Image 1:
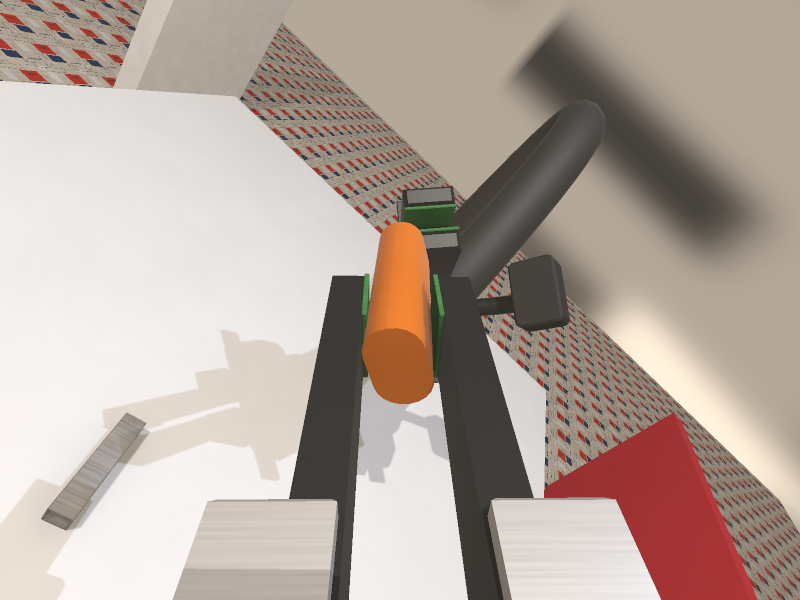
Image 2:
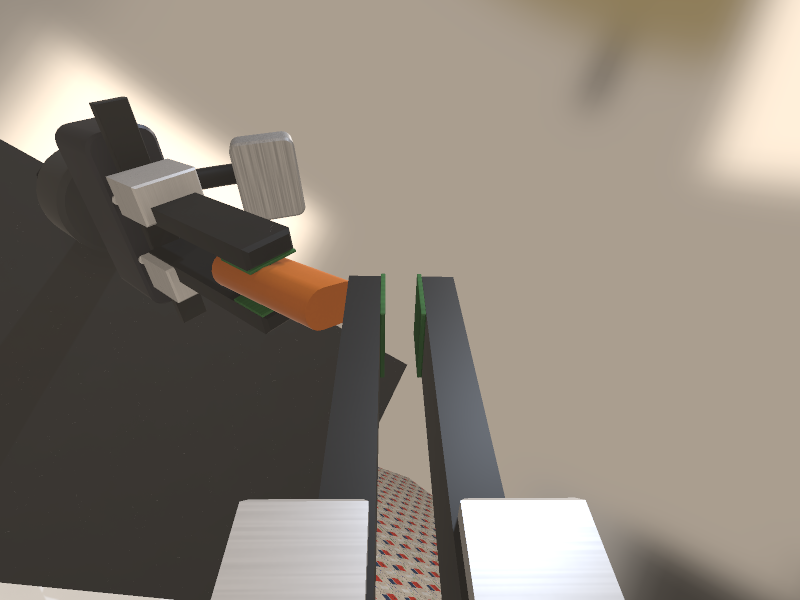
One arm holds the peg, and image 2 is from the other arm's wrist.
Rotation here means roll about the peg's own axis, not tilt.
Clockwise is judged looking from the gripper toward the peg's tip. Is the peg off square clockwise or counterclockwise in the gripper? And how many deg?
15 degrees counterclockwise
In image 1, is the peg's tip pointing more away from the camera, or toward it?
away
